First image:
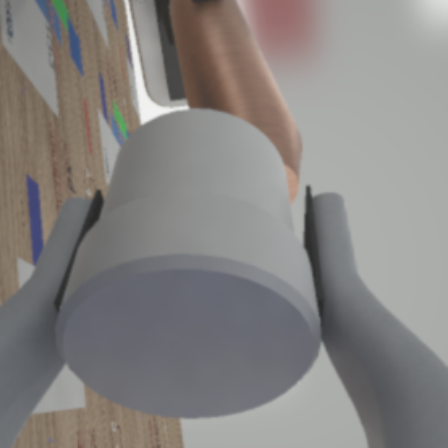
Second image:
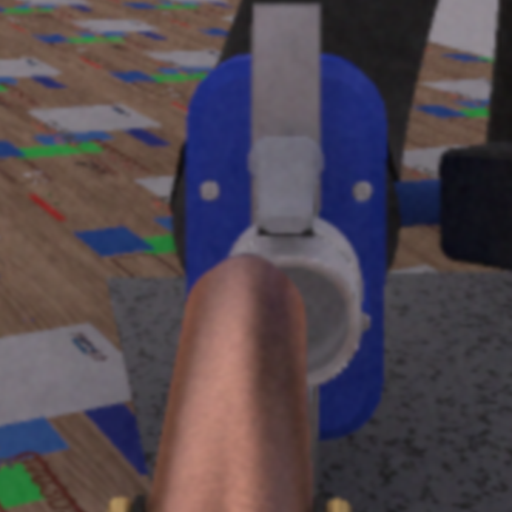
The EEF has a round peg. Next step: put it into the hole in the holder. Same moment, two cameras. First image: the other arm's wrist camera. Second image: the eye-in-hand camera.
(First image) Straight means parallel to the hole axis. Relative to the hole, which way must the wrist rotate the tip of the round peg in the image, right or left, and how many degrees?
Left, 8.3 degrees
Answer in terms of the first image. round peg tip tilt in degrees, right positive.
8.3
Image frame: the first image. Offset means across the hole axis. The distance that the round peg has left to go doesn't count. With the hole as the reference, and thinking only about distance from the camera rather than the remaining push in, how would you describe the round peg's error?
Further from the camera than the target
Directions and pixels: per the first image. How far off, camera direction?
8.6 mm too far from the camera.
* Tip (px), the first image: [263, 191]
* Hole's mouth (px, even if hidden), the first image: [201, 186]
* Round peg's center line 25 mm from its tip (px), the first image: [242, 127]
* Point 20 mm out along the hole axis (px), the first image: [205, 125]
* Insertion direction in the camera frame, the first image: [0.05, 0.70, -0.71]
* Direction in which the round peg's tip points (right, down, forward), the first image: [0.19, 0.69, -0.70]
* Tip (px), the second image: [247, 286]
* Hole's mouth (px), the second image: [292, 323]
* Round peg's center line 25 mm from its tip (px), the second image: [242, 345]
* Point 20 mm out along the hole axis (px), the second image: [293, 356]
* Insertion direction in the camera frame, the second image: [0.03, -0.13, 0.99]
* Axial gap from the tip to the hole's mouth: 10.0 mm
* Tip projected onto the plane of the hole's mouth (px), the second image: [248, 272]
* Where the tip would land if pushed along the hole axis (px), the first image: [266, 225]
